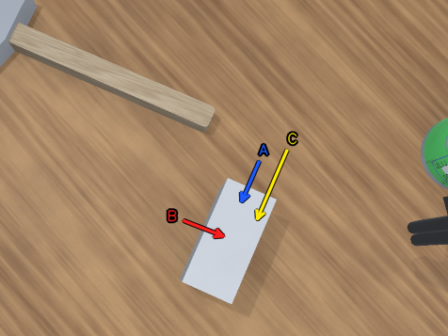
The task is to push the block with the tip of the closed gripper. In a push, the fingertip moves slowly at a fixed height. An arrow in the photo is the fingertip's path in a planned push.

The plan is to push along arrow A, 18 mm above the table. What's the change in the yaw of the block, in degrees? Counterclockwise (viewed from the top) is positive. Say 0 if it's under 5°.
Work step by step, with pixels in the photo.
The push goes from (258, 161) to (241, 201).
In the photo, it goes mostly down.
The center of mass is at (225, 241).
The push's line passes through the center of mass.
Pushing down, through the center of mass, slides it with almost no turn.
Answer: 0
